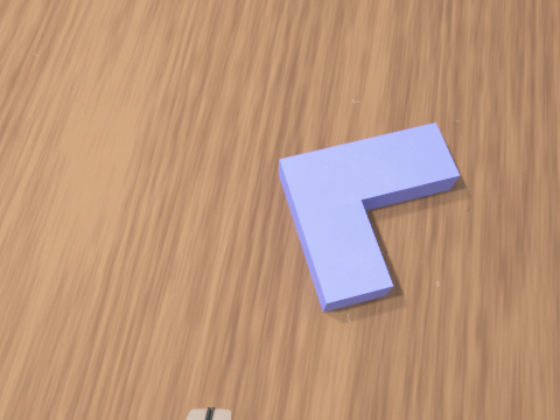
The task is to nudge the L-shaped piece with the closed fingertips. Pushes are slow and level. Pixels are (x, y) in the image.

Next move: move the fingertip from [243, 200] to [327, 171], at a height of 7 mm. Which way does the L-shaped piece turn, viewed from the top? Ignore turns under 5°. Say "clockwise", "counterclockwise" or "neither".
clockwise
